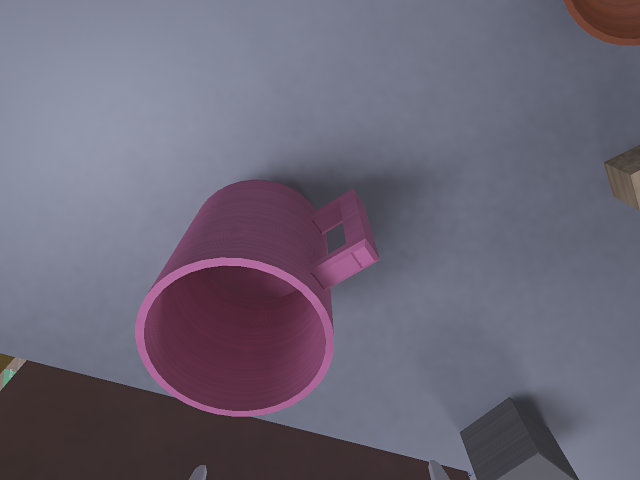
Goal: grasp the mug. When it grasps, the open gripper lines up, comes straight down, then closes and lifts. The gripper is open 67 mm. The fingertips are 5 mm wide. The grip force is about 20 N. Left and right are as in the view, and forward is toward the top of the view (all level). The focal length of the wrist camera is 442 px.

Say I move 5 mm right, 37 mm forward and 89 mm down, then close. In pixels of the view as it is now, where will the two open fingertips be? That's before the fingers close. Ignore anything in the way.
[252, 233] and [402, 231]

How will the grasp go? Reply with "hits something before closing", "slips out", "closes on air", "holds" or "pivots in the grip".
hits something before closing
